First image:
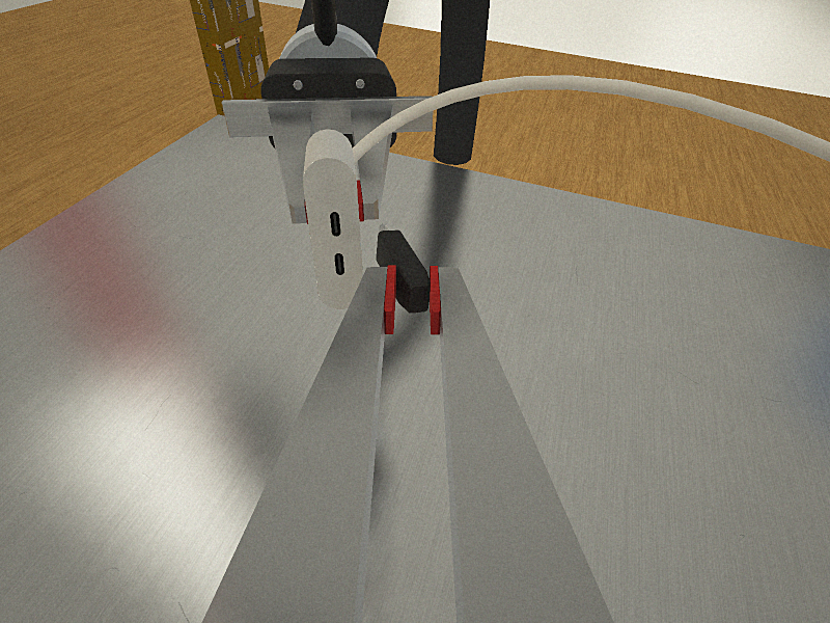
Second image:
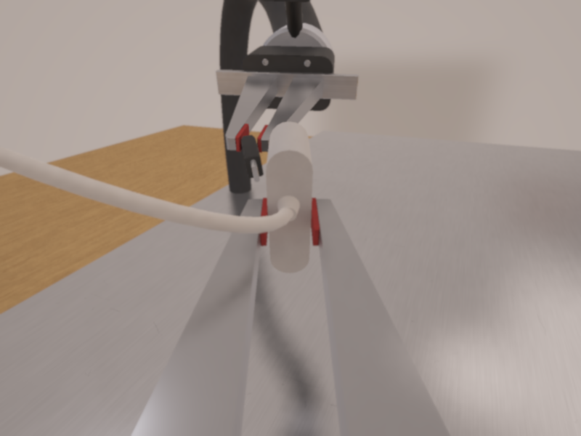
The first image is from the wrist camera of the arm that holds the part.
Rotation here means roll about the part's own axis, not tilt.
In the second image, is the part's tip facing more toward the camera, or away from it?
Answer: toward
